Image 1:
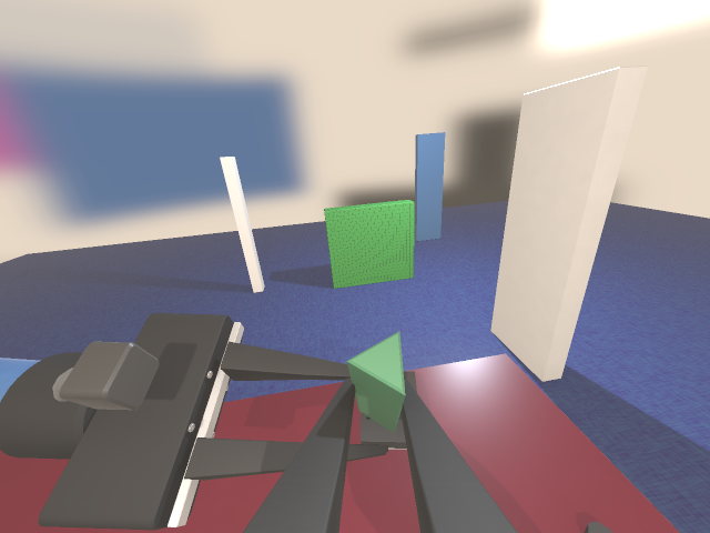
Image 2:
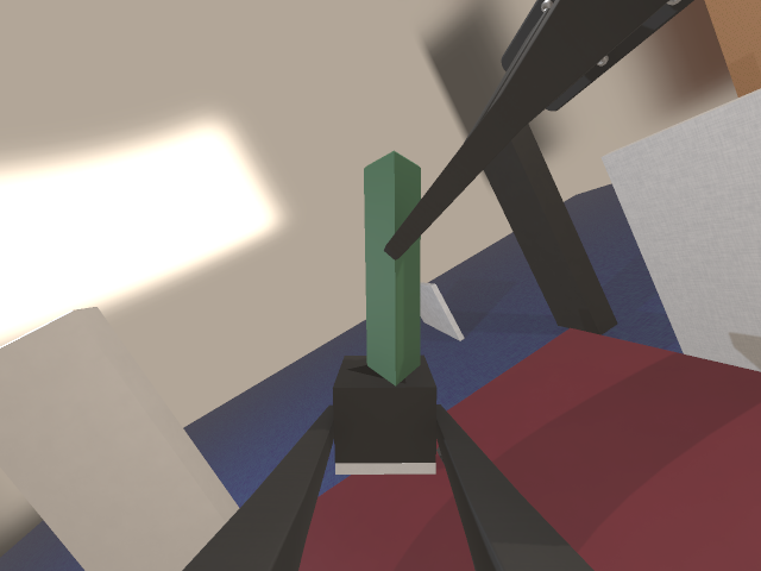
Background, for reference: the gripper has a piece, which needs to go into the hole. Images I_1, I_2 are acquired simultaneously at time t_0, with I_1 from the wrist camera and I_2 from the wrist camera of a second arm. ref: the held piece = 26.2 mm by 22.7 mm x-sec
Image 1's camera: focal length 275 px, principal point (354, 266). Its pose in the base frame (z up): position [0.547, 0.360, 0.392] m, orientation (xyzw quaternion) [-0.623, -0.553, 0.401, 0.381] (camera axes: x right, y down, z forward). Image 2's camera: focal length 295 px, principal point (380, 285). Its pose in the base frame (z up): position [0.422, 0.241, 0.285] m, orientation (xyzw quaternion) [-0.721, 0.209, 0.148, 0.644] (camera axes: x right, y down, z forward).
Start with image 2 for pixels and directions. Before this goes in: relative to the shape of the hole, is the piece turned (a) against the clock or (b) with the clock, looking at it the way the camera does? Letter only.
b
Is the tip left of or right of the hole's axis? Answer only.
Right
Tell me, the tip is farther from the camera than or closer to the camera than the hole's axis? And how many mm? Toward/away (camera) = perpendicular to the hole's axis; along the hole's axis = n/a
5.4 mm closer
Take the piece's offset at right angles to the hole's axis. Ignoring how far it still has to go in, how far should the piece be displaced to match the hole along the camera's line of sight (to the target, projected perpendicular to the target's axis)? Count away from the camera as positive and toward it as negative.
+5.4 mm
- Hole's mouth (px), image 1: (389, 404)
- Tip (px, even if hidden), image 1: (381, 411)
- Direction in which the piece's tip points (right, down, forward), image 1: [0.07, 0.63, 0.78]
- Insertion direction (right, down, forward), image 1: [0.07, 0.63, 0.78]
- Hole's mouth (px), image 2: (384, 369)
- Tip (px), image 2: (394, 373)
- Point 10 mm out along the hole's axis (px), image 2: (384, 349)
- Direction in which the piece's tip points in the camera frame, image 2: [0.01, 0.99, 0.12]
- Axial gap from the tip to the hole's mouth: 0.1 mm
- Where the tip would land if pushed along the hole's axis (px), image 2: (394, 373)
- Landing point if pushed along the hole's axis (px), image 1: (381, 411)
